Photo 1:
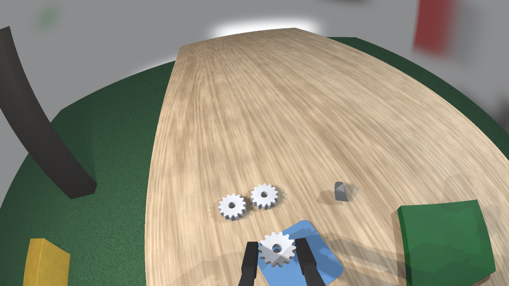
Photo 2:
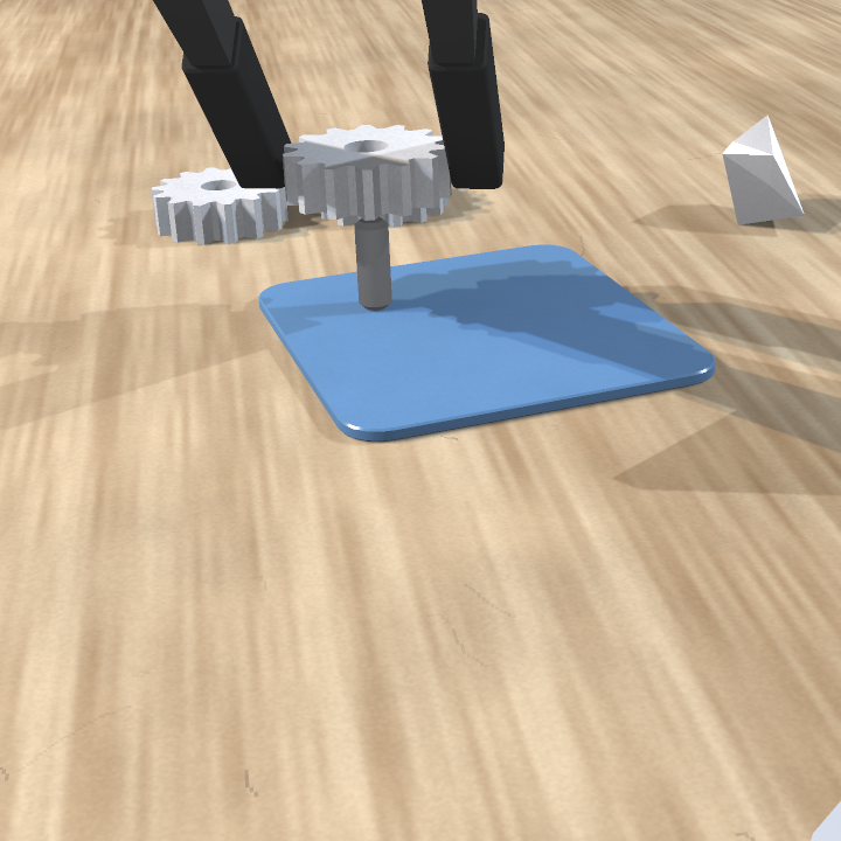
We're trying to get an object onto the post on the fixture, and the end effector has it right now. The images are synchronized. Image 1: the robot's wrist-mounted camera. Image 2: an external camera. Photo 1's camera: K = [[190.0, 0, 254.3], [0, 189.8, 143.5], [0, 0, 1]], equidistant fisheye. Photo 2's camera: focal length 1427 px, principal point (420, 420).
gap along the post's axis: 5.6 mm
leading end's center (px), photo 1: (276, 251)
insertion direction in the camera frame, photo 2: [0.04, 0.90, 0.44]

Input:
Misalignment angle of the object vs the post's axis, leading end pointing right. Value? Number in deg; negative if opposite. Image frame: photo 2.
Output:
0
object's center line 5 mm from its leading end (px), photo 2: (367, 169)
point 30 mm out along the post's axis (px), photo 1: (277, 242)
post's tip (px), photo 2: (371, 219)

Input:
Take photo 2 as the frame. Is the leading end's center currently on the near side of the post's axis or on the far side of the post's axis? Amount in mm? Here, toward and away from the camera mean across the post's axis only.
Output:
near side, 0.9 mm
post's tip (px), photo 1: (276, 251)

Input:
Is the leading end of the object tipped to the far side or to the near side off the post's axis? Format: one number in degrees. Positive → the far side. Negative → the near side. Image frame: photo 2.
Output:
0
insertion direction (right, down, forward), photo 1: [0.09, 0.73, 0.68]
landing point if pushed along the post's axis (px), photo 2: (370, 221)
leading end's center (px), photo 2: (368, 194)
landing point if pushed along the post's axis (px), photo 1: (276, 252)
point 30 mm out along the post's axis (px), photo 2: (362, 70)
